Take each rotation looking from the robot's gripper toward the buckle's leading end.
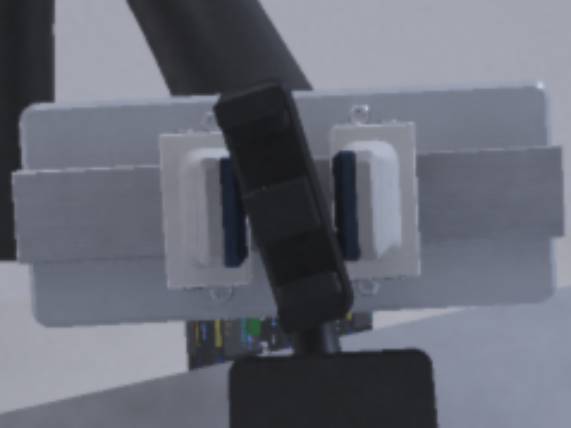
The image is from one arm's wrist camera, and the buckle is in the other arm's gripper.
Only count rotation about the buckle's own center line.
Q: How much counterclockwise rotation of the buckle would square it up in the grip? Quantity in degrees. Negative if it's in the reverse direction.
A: +14

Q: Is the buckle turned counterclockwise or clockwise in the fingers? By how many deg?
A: Clockwise, 14°
